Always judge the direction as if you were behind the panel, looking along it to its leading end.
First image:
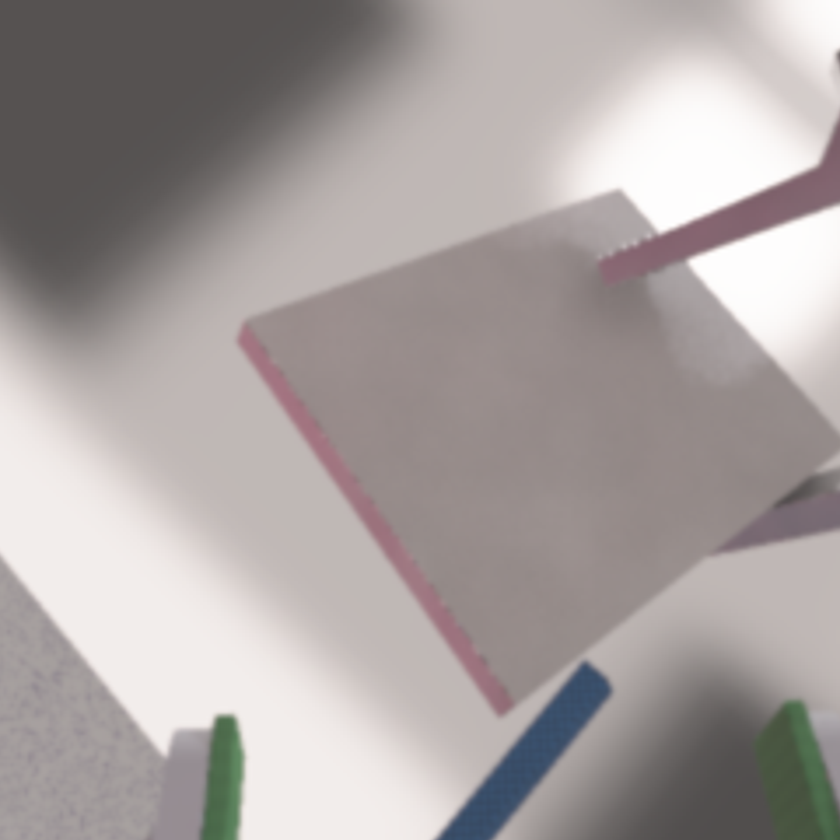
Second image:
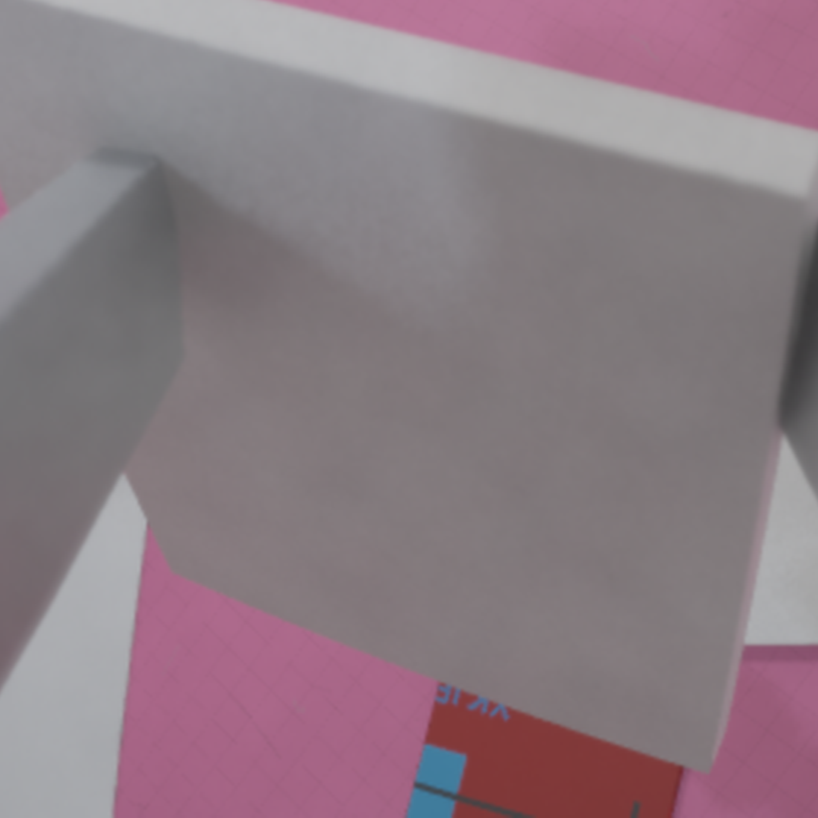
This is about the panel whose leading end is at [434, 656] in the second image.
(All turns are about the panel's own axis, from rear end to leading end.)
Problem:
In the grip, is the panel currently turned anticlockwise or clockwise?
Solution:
clockwise

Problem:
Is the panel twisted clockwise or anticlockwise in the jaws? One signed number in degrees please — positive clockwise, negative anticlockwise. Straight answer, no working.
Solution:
23.9

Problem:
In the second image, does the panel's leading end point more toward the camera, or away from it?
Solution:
away
